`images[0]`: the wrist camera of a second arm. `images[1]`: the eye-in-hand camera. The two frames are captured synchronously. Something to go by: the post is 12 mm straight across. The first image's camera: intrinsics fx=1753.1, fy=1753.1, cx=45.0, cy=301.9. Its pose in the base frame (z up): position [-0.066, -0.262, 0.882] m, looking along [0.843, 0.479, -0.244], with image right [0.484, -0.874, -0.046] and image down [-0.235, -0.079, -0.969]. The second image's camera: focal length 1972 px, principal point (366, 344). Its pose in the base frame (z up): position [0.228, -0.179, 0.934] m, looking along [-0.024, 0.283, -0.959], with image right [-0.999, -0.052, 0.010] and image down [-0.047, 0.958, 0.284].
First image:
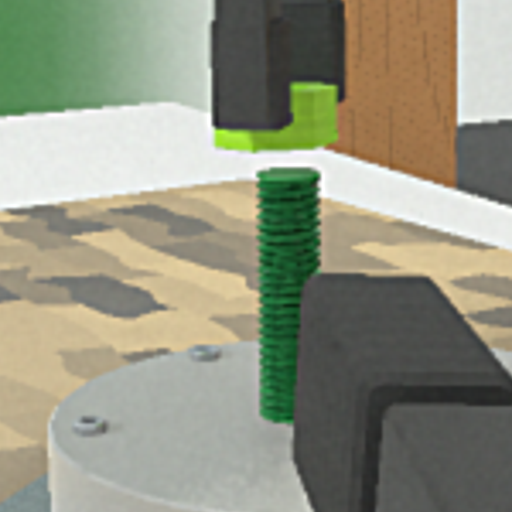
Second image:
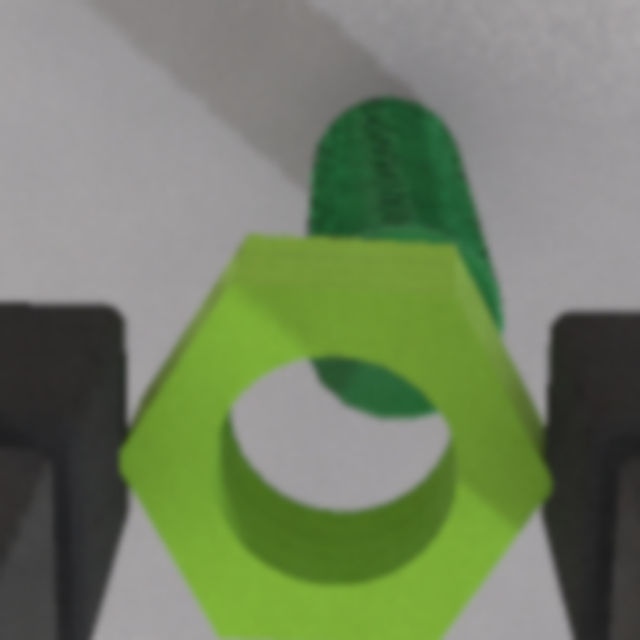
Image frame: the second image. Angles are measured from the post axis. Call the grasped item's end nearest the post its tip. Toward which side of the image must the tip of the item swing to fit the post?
Left
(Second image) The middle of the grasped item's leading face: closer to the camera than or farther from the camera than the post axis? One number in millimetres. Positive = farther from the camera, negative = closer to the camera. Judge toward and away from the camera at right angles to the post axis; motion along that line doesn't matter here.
+3.3
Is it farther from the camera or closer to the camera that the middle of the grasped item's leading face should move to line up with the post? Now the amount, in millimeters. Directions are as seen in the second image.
Closer, 3.3 mm
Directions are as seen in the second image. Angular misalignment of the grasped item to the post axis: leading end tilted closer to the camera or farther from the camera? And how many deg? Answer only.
Closer, 1°
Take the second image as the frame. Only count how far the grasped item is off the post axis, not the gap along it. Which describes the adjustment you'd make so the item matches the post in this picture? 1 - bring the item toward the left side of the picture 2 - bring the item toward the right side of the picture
2
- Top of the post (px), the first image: (288, 171)
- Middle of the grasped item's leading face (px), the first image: (275, 145)
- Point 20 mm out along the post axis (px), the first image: (286, 59)
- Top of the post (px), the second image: (403, 326)
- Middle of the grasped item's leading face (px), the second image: (342, 406)
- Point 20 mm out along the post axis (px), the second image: (414, 442)
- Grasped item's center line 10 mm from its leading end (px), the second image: (334, 471)
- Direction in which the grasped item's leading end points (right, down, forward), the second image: [0.03, -0.30, 0.95]
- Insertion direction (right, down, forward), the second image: [-0.01, -0.28, 0.96]
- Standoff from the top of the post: 4.1 mm
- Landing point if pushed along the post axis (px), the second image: (342, 383)
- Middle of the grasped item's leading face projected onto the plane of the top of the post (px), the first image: (276, 167)
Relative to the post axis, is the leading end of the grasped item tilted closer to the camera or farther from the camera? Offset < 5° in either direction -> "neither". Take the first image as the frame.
neither
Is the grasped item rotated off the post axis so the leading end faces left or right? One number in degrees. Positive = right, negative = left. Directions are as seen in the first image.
0
